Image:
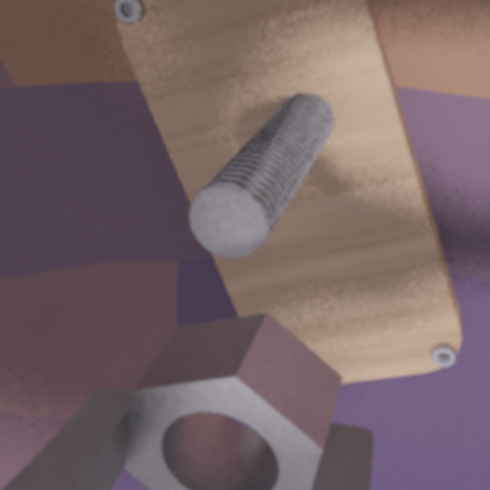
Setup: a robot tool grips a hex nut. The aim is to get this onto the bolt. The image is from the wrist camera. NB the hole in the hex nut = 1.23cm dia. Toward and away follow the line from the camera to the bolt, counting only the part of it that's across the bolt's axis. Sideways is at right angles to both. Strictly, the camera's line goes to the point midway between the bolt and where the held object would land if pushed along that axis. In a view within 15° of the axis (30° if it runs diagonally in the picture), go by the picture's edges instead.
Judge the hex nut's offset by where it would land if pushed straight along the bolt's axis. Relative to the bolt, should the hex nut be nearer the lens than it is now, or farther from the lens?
Nearer

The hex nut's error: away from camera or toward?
Away from the camera.

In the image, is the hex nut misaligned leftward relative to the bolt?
No

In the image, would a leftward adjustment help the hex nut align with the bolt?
Yes
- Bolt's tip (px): (226, 224)
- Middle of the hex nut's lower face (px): (252, 387)
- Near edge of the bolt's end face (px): (243, 193)
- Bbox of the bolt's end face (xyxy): [187, 187, 266, 259]
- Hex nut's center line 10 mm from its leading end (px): (220, 458)
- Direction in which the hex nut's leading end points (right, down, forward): [0.16, -0.37, 0.92]
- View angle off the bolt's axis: 35°
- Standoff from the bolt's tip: 19.6 mm
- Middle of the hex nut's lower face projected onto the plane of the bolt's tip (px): (296, 290)
